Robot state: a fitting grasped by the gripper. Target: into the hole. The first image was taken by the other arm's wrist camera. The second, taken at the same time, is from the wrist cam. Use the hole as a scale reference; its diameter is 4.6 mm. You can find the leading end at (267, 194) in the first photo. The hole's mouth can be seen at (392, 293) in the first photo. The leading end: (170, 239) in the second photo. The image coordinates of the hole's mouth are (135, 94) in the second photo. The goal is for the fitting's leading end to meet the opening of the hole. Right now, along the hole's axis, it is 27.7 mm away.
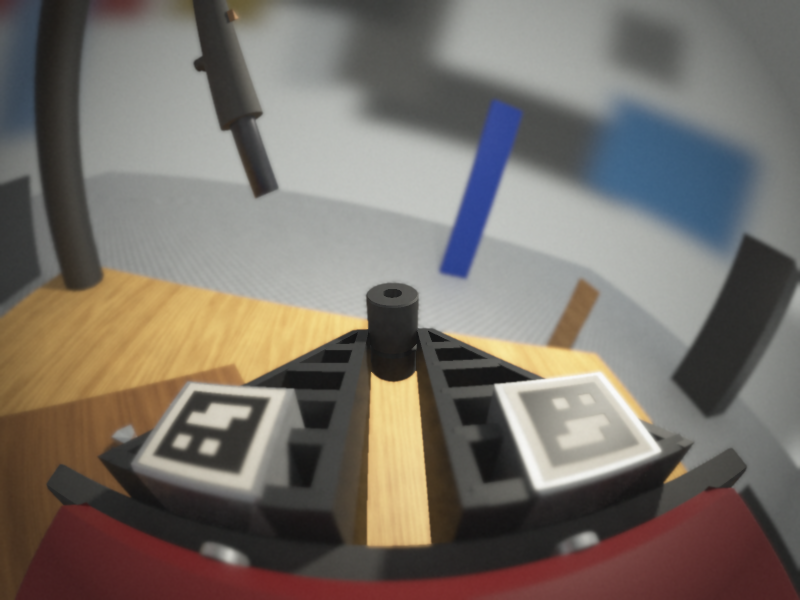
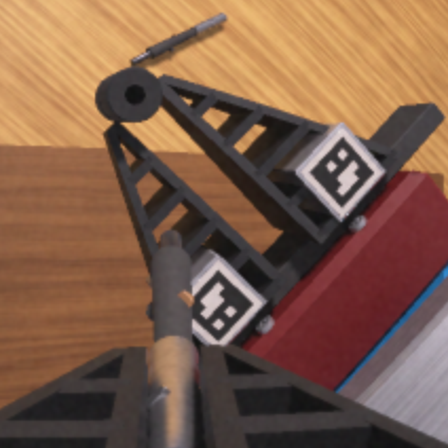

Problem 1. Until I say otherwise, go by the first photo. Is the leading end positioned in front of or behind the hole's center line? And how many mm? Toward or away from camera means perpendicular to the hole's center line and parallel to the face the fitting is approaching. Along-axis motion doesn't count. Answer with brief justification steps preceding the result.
Leading end at (267, 194), hole at (392, 293)
Gap along the axis ≈ 27.7 mm
Pushed straight in, it lands at (293, 346)
Its miss has a component of 43.1 px toward the viewer
Scale that way ≈ 2.5 px/mm
Offset = 43.1 / 2.5 = 17.2 mm
Answer: 17.2 mm in front
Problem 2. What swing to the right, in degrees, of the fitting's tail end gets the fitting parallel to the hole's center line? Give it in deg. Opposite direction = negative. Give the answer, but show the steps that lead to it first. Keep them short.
Leading end at (267, 194)
30 mm back along its center line: (215, 27)
If it were straight, that would be at (262, 5)
The difference has a component of 51.9 px to the left
At about 6.4 px/mm, that's 51.9 / 6.4 = 8.1 mm
Its tail end leans asin(8.1 / 30) = 16° that way, so its leading end points to the right
Answer: 16
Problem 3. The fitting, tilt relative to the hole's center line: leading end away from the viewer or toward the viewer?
toward
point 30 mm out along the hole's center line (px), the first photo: (390, 162)
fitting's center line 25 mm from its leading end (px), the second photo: (171, 297)
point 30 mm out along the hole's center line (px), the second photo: (165, 88)
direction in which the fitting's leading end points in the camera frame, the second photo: [-0.05, -0.41, 0.91]
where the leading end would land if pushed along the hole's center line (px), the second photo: (142, 218)
